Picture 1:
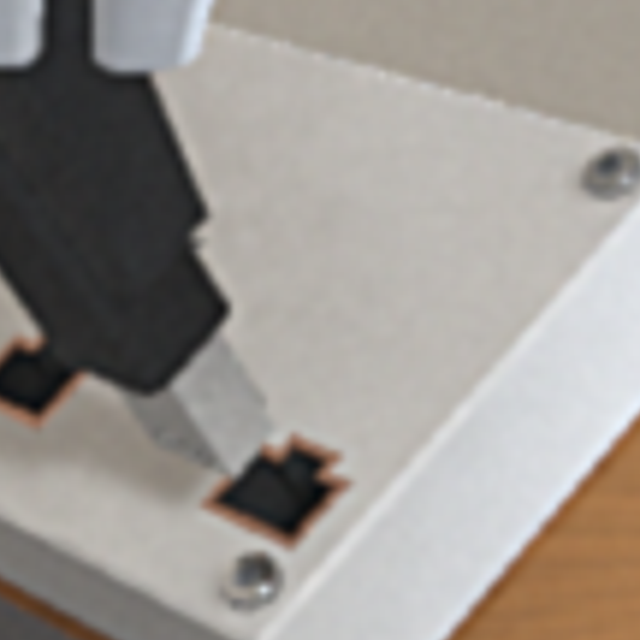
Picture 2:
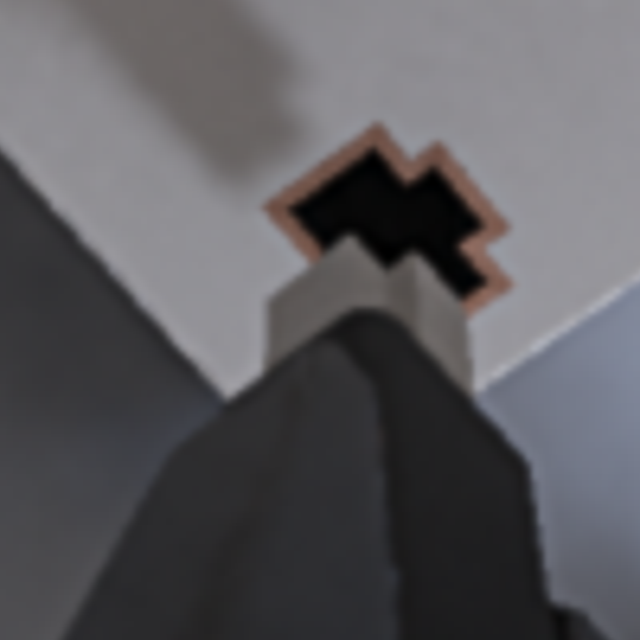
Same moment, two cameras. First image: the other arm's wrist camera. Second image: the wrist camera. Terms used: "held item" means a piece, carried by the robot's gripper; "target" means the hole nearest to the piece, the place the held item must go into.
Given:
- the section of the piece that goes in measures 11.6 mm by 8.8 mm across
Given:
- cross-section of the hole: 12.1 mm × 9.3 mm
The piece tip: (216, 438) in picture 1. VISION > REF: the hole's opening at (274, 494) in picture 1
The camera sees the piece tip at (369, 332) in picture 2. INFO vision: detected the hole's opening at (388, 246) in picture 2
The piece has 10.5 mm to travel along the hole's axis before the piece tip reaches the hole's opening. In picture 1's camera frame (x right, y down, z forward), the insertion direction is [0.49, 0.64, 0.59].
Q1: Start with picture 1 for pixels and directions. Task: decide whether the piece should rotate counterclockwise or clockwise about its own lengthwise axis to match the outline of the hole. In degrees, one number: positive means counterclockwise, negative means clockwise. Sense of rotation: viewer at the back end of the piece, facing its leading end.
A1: -2
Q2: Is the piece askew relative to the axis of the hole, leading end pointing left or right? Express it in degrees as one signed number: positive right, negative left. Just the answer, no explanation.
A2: 0
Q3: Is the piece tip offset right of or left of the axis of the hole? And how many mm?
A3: 1.7 mm left
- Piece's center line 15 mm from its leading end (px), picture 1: (146, 336)
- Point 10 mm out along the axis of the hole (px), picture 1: (230, 429)
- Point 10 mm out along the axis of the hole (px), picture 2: (392, 312)
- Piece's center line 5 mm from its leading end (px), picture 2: (370, 369)
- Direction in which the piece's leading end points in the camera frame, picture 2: [-0.09, -0.57, 0.82]
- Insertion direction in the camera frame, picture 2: [-0.09, -0.57, 0.82]
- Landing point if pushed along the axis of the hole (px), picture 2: (366, 261)
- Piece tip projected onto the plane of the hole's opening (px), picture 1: (262, 507)
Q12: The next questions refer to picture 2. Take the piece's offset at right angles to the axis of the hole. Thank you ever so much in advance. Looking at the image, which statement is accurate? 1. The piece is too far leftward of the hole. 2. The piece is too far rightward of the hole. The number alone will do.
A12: 1
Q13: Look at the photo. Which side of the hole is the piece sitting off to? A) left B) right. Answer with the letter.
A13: A
